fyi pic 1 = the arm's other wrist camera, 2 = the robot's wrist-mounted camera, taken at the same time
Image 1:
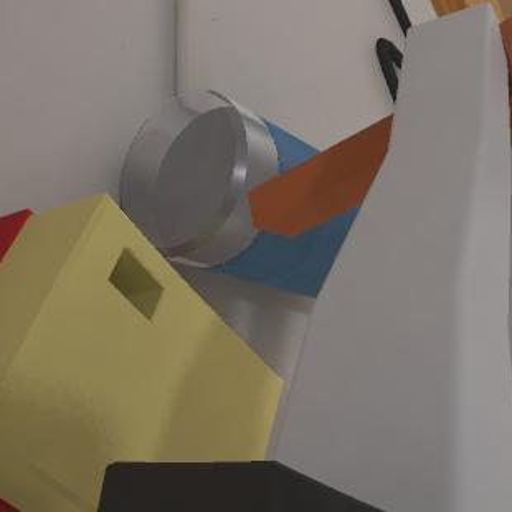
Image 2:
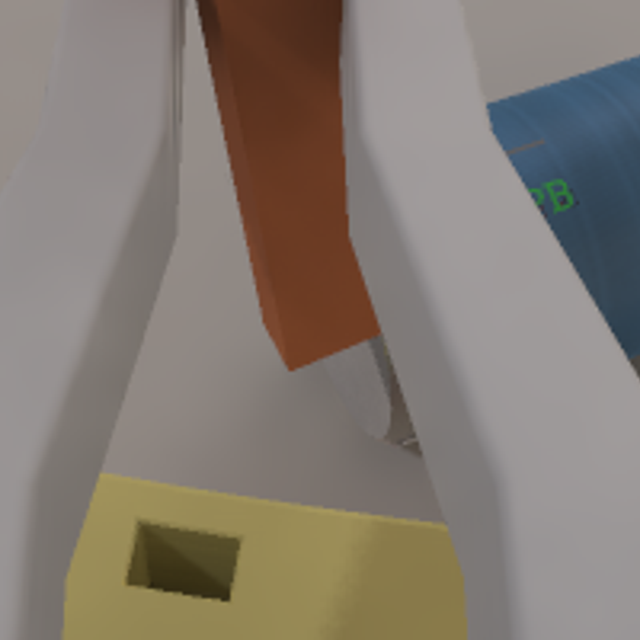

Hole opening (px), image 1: [138, 284]
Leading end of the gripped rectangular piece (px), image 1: [268, 215]
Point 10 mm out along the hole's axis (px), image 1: [178, 276]
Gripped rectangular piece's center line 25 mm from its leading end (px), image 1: [370, 163]
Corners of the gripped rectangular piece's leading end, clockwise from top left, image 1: [246, 192], [283, 204], [290, 237], [253, 228]
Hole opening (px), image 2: [183, 560]
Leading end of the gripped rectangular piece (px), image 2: [323, 330]
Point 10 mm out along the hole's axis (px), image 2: [179, 526]
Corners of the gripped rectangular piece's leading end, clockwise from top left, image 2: [263, 325], [355, 288], [383, 334], [289, 373]
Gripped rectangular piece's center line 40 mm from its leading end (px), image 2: [279, 65]
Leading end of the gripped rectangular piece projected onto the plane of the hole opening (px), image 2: [318, 387]
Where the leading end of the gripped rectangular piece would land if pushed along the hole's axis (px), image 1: [216, 228]
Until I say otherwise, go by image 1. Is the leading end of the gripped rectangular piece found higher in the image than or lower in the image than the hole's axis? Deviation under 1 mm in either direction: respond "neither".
Higher
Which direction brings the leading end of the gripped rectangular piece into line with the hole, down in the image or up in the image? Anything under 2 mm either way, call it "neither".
Down
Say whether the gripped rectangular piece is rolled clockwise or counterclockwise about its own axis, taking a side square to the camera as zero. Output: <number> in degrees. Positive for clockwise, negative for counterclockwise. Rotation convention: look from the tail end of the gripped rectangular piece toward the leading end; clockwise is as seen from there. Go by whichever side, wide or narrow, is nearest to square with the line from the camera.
27
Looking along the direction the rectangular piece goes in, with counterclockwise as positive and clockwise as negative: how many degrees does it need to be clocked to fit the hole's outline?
-32°
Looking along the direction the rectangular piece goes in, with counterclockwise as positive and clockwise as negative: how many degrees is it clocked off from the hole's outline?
32°
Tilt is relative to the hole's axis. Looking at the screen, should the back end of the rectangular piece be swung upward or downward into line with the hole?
downward
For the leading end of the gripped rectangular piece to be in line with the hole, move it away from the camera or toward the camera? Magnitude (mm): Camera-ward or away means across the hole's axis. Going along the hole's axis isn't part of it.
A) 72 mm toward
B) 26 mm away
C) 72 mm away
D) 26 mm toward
D
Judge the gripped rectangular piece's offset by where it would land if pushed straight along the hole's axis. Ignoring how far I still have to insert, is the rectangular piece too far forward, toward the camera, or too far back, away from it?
It's too far back.
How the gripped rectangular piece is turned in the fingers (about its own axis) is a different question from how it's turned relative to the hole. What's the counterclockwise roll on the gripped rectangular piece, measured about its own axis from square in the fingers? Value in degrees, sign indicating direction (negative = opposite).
22
